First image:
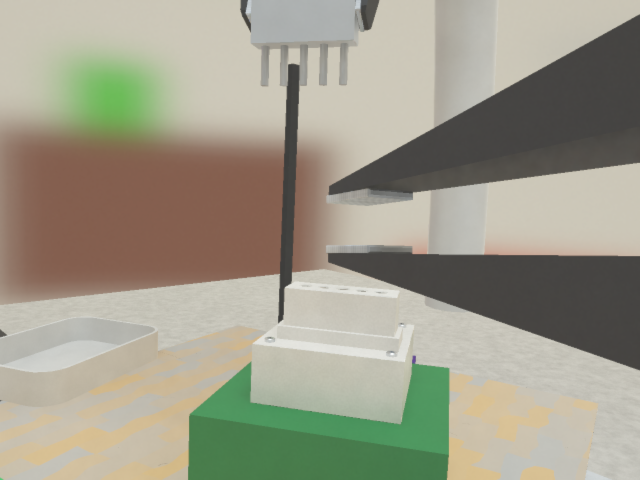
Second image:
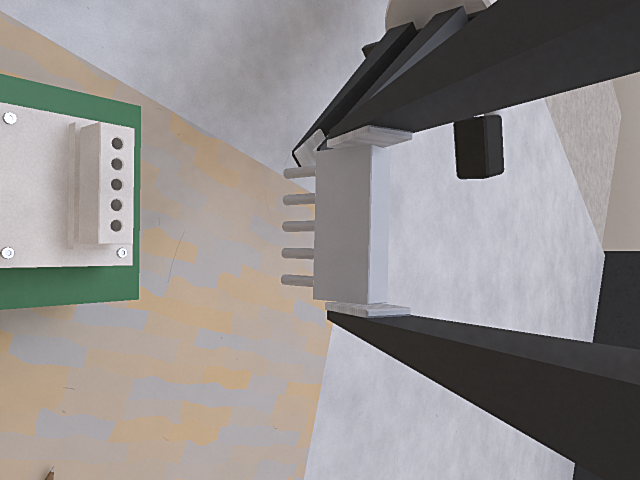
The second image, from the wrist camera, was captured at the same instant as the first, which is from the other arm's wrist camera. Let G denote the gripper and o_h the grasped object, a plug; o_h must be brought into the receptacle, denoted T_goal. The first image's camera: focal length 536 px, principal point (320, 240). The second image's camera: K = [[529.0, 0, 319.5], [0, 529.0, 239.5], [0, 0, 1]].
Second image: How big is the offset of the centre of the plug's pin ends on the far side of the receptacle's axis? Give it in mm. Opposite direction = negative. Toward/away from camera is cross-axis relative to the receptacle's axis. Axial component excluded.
7.4
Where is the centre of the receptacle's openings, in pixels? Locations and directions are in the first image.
(342, 288)
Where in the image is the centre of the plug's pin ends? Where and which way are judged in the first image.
(303, 85)
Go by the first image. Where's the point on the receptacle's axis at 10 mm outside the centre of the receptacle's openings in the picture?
(344, 265)
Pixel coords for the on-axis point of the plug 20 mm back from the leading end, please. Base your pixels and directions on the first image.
(304, 32)
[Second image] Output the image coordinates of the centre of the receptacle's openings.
(117, 184)
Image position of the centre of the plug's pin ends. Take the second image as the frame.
(285, 226)
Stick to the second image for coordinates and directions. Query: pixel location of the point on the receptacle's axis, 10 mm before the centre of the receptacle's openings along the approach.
(130, 182)
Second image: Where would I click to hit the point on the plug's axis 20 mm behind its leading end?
(337, 225)
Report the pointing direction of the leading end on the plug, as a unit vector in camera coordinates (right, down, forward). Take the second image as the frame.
[-0.76, 0.00, 0.65]
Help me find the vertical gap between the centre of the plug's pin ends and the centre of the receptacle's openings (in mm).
81.3
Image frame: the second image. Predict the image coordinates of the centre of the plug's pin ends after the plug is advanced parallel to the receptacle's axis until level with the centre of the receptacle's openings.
(140, 231)
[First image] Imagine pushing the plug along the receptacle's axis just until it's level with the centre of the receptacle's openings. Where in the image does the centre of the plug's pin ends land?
(294, 289)
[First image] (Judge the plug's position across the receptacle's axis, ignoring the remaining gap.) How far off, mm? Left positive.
19.8 mm
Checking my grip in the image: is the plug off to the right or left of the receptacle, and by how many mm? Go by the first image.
Left, 19.8 mm
